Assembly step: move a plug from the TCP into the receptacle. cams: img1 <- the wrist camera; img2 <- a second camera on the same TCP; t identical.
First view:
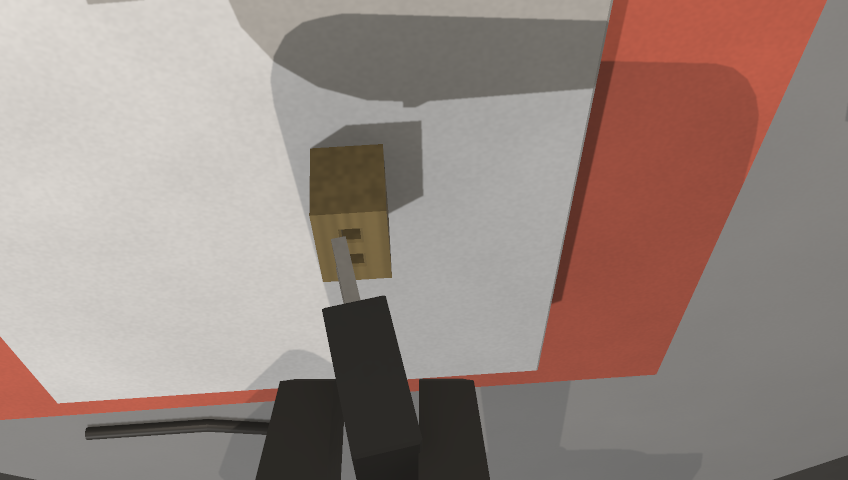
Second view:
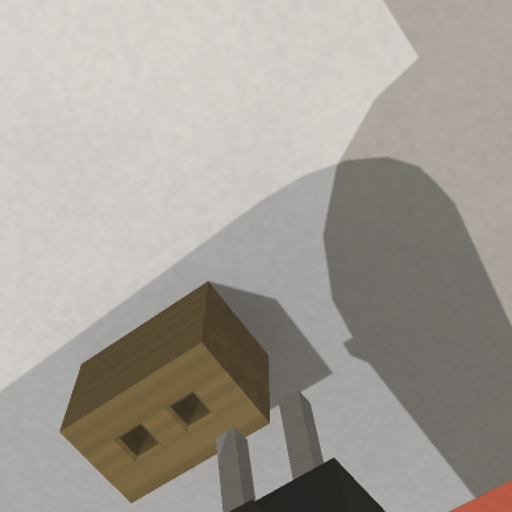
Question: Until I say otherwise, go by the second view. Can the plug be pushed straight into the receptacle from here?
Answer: No. Swing the plug's rear end 7° left and 7° toward the camera, pivoting on its tip. Move the plug 6.9 mm left and 6.7 mm away from the camera. Then slide it straight in.
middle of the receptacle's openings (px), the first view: (352, 248)
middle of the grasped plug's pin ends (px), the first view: (341, 256)
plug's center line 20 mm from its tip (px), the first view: (380, 430)
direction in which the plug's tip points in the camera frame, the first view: [-0.24, -0.78, 0.58]
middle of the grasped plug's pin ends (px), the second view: (262, 420)
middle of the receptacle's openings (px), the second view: (164, 427)
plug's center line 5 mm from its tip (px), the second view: (271, 475)
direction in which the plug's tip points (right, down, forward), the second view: [-0.10, -0.64, 0.76]
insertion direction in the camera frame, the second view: [0.00, -0.53, 0.85]
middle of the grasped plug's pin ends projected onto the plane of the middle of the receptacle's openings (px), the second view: (262, 360)
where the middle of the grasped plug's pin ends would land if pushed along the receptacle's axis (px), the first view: (340, 198)
